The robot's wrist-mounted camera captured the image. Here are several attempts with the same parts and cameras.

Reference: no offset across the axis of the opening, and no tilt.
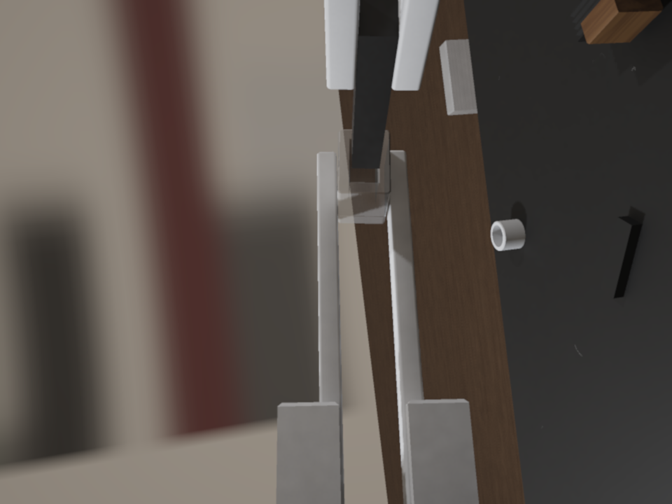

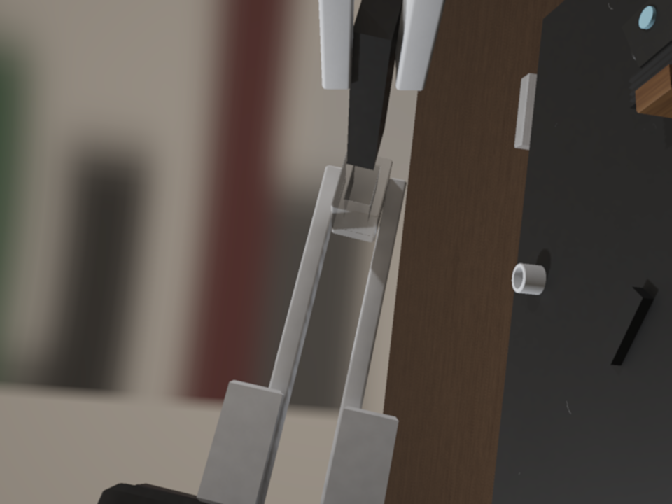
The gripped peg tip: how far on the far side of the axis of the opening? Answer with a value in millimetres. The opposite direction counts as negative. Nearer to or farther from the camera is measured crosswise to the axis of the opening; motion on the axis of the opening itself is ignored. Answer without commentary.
0
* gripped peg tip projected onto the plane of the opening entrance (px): [362, 182]

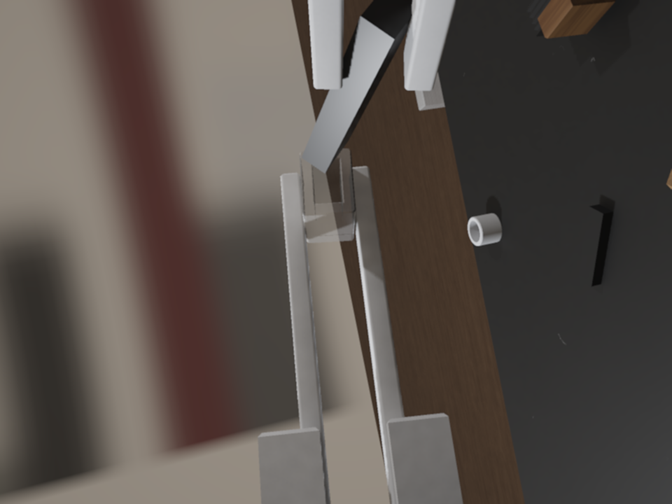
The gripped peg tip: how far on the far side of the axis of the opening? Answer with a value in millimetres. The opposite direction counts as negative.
5
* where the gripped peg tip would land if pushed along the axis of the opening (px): [326, 167]

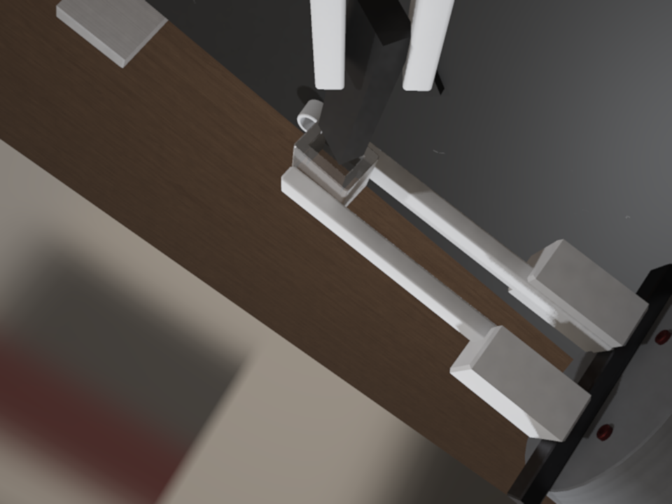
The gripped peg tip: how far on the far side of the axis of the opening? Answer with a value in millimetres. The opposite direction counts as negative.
0
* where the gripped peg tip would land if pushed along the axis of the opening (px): [337, 150]

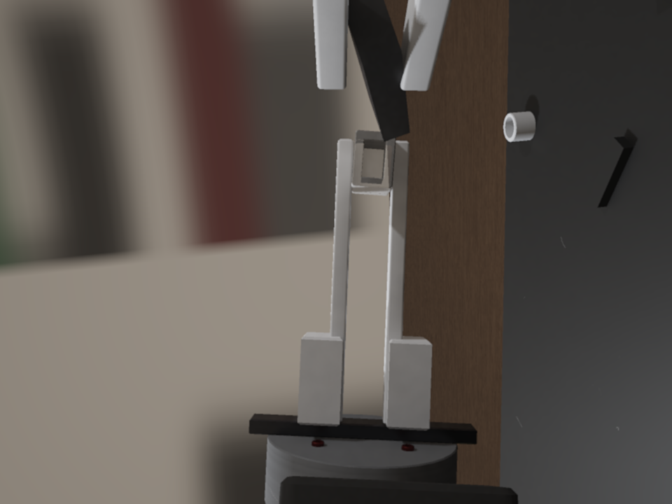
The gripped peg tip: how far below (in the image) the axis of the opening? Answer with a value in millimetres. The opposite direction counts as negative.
-2
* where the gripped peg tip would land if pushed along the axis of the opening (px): [380, 153]

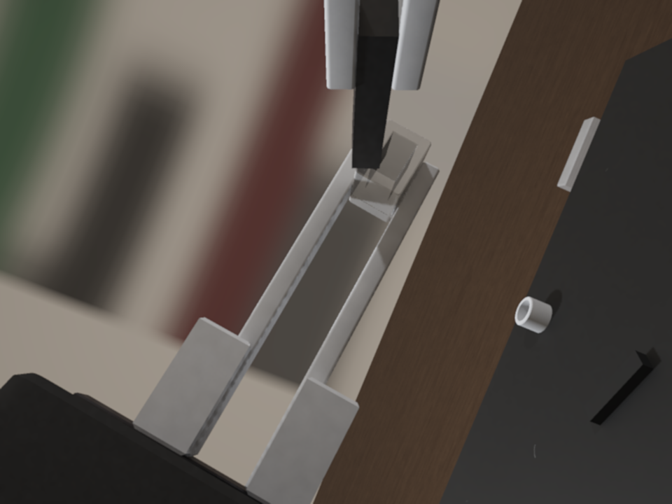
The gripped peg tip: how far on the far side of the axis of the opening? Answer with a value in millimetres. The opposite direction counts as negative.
-5
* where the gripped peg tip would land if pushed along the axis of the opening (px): [361, 162]

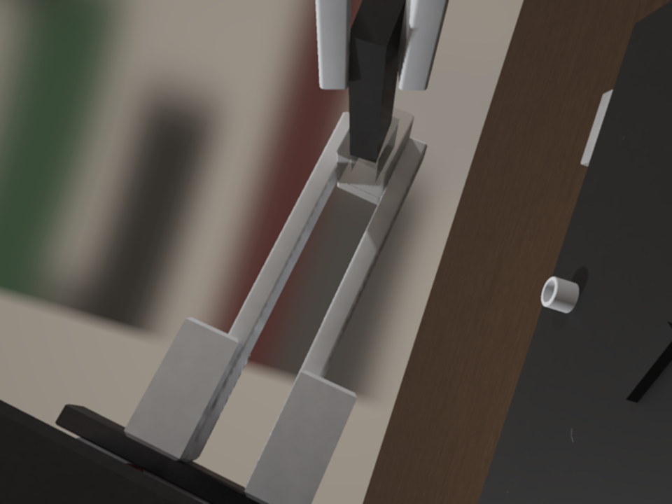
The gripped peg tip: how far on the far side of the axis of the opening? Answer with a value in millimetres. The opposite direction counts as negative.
-3
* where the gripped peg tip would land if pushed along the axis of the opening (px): [370, 141]
